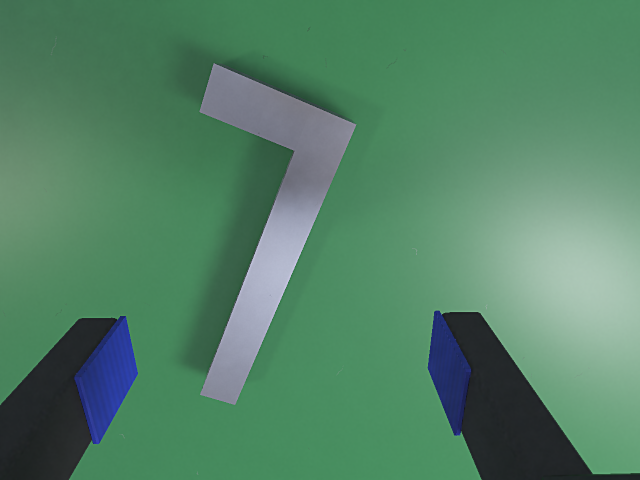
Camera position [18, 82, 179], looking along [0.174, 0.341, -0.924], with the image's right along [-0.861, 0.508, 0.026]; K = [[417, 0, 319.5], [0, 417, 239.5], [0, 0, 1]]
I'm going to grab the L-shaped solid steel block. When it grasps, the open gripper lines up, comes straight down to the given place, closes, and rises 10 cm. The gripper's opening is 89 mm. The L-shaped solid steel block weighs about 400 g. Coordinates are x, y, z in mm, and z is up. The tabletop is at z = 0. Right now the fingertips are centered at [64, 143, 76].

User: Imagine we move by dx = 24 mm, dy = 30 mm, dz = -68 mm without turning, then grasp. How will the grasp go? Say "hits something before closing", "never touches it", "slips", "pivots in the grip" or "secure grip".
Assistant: secure grip

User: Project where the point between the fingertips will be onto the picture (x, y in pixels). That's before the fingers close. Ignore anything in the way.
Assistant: [282, 321]

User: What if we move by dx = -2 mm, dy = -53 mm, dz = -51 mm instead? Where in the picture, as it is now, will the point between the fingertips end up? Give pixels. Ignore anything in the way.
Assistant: [217, 155]

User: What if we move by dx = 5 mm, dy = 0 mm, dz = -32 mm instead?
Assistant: [276, 296]
